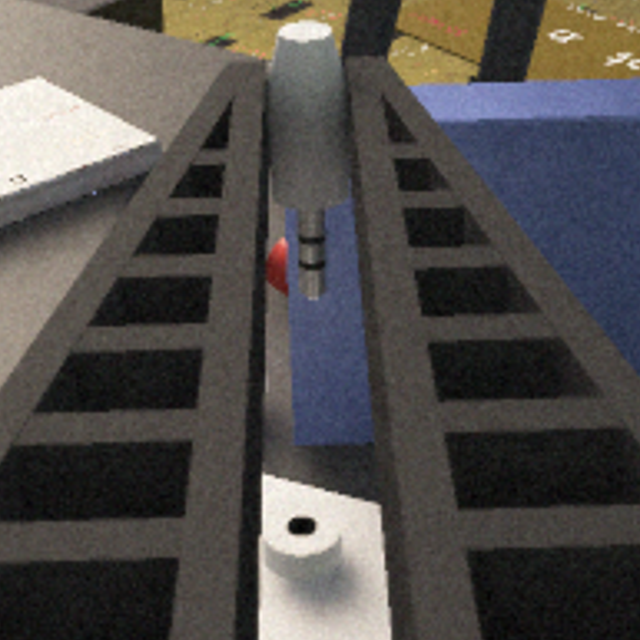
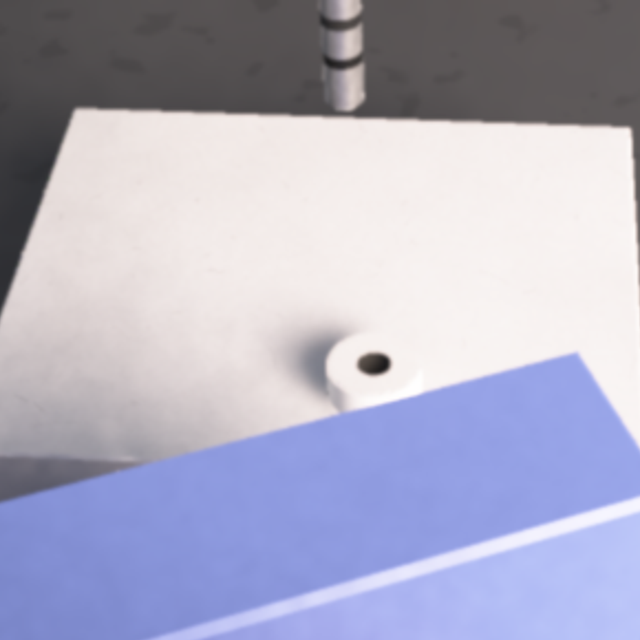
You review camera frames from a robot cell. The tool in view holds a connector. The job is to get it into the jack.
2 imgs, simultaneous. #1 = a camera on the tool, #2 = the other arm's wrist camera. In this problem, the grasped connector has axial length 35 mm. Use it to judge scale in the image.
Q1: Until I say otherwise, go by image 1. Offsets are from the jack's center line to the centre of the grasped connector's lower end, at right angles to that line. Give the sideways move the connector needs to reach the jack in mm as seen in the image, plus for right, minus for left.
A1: -3 mm
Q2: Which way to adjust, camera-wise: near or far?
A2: Near.
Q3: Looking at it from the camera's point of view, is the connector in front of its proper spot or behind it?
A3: behind
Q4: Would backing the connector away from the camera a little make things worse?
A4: Yes
